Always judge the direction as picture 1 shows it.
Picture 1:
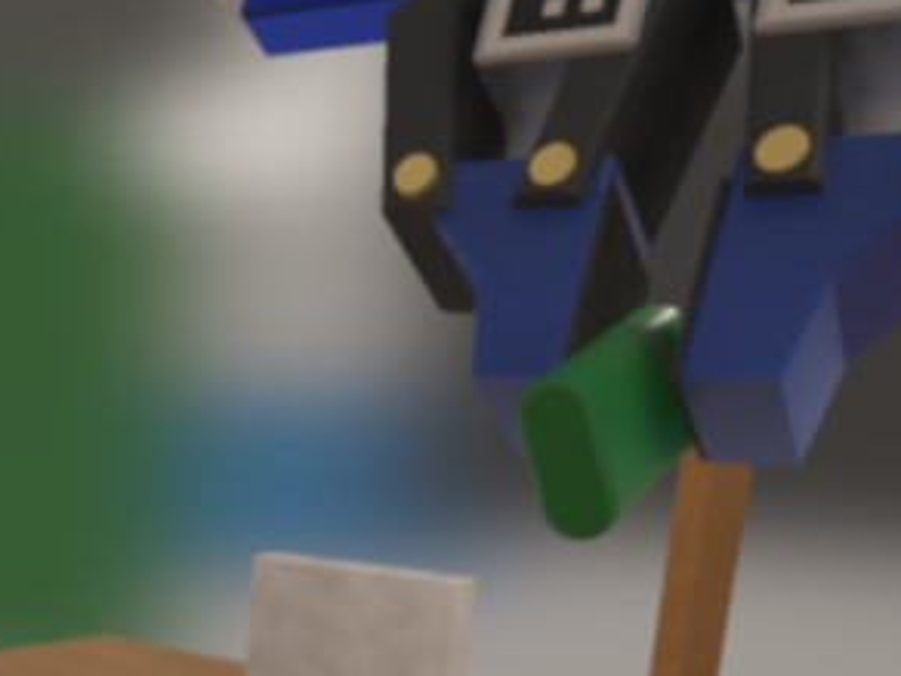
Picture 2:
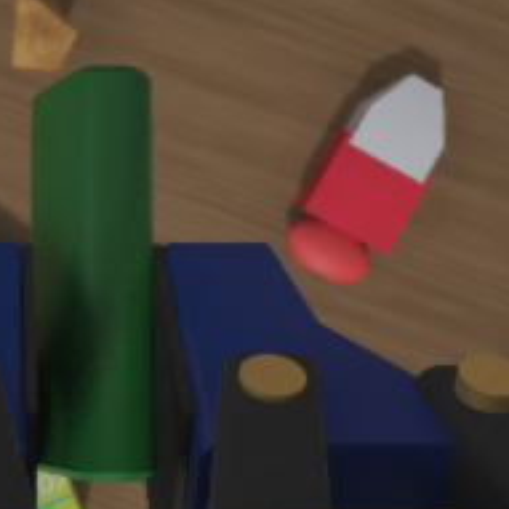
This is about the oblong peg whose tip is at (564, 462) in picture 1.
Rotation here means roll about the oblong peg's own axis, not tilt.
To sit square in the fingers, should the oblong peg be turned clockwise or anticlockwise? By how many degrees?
Clockwise, 17.5°
